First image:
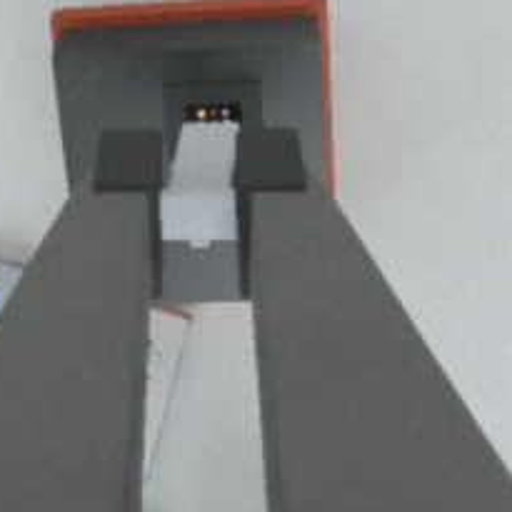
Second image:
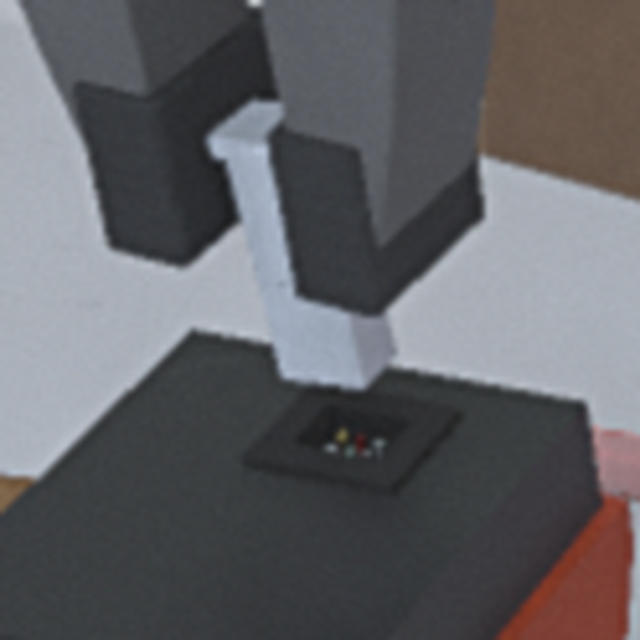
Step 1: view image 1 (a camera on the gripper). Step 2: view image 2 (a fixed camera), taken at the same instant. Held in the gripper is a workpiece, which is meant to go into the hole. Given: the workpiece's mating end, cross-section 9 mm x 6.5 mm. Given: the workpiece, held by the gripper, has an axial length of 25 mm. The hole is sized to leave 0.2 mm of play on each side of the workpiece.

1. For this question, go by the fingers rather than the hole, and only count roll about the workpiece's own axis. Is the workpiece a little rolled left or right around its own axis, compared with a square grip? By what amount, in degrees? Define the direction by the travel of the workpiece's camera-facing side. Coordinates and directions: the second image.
right, 3°
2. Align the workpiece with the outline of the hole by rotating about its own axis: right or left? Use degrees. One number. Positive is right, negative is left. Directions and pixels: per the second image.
0
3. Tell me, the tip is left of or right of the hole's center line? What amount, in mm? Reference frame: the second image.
0 mm
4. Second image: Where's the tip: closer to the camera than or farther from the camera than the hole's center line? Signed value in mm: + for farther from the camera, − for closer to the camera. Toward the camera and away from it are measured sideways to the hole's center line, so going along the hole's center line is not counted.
0
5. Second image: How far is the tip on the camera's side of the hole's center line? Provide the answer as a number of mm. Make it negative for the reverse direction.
0
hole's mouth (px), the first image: (213, 122)
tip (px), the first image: (212, 141)
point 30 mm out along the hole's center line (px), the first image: (208, 215)
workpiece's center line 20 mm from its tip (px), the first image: (201, 201)
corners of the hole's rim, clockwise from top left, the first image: (183, 105), (240, 102), (243, 139), (186, 142)
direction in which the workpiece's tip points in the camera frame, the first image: [0.16, -0.35, 0.92]
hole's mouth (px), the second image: (352, 431)
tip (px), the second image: (340, 367)
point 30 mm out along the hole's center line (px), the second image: (294, 148)
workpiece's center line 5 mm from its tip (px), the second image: (328, 320)
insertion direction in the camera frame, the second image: [0.05, 0.78, 0.63]
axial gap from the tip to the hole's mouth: 7 mm
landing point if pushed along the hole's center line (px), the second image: (353, 430)
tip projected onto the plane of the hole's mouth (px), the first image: (213, 121)
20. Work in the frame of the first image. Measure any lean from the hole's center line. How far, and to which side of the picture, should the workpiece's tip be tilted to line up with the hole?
3° to the left
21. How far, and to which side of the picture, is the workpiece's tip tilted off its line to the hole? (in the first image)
3° to the right
